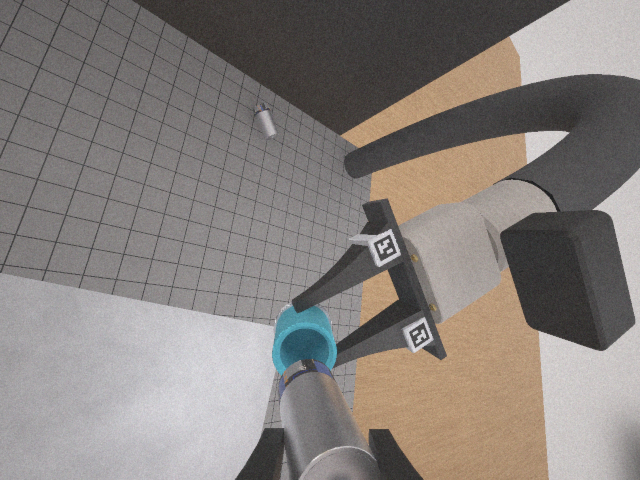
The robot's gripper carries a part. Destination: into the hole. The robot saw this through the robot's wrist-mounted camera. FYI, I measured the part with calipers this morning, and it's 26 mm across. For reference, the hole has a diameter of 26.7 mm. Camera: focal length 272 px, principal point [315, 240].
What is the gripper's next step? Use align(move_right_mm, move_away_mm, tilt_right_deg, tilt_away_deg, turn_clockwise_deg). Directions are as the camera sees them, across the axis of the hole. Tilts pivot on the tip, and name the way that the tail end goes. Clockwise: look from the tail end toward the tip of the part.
align(0.2, -3.8, -9, 2, 0)
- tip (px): [306, 386]
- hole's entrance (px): [304, 354]
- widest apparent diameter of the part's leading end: 59 px
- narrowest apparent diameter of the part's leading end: 51 px
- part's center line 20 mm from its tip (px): [315, 416]
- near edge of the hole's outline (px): [303, 330]
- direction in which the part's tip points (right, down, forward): [-0.22, -0.07, 0.97]
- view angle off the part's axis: 34°
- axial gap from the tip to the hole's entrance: 21.1 mm
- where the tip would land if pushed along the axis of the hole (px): [304, 360]
